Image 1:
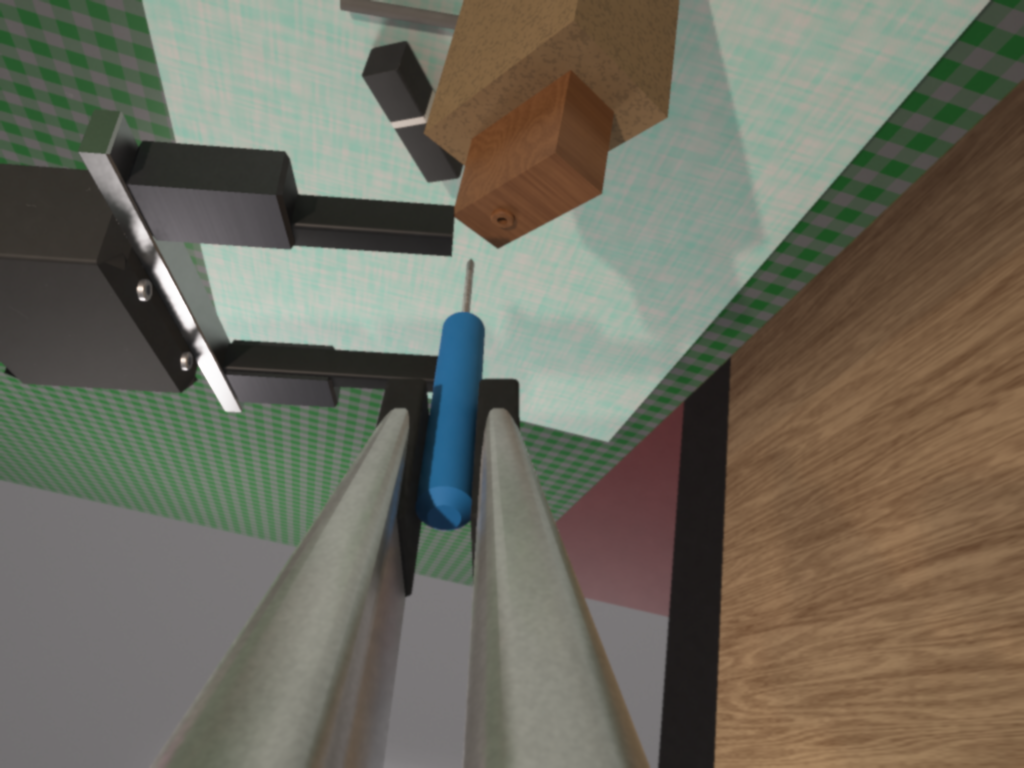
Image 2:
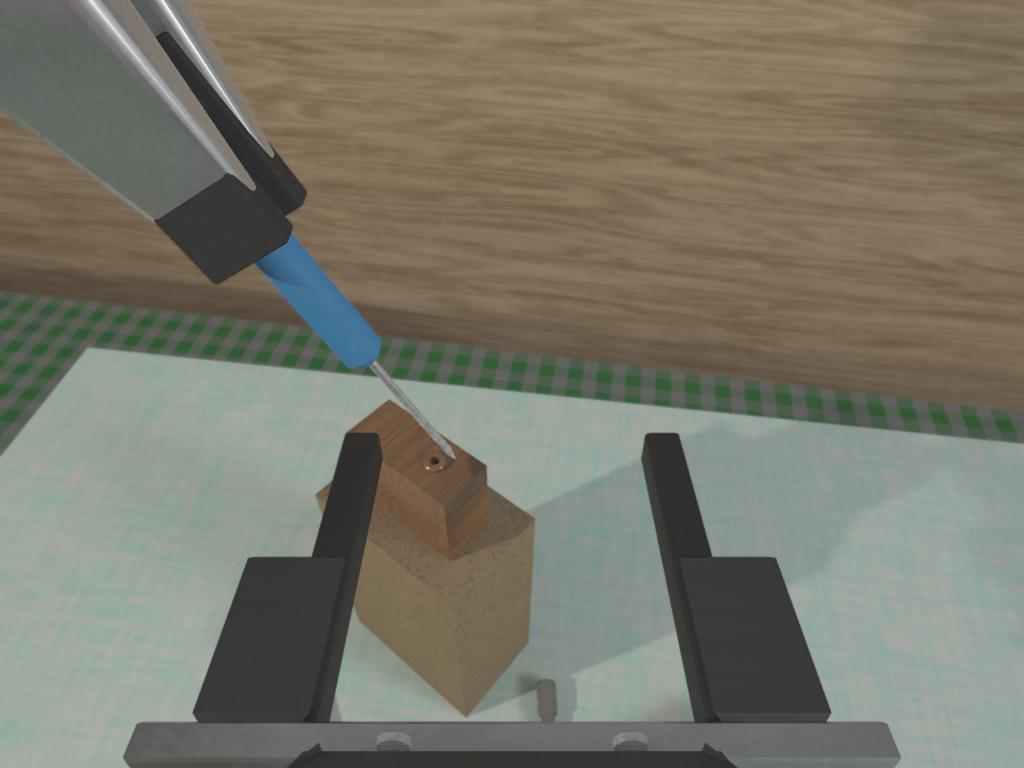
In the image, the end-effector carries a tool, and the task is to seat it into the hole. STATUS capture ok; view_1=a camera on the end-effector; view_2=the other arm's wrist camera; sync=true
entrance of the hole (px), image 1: (502, 220)
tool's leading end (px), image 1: (471, 258)
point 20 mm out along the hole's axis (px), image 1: (488, 285)
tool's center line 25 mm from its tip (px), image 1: (466, 304)
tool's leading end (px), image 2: (455, 458)
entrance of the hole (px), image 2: (434, 460)
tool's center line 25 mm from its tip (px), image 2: (395, 390)
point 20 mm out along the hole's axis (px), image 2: (428, 409)
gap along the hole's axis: 8.8 mm
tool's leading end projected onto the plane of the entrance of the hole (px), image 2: (457, 479)
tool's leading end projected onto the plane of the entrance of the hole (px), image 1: (477, 231)
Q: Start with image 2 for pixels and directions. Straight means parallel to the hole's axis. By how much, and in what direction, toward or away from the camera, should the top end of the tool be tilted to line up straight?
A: 12° toward the camera
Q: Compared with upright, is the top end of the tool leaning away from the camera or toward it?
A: away
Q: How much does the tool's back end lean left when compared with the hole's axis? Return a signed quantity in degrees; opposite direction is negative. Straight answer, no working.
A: 28
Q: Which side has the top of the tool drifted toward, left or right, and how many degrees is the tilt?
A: Left, 28°
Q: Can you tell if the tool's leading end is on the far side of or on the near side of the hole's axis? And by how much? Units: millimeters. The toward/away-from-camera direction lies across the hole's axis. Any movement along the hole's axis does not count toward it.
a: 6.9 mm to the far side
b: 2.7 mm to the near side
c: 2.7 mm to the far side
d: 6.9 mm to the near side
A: d
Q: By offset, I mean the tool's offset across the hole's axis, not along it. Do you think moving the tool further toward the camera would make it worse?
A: Yes
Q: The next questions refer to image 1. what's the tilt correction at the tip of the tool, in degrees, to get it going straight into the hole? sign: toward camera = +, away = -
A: +30°
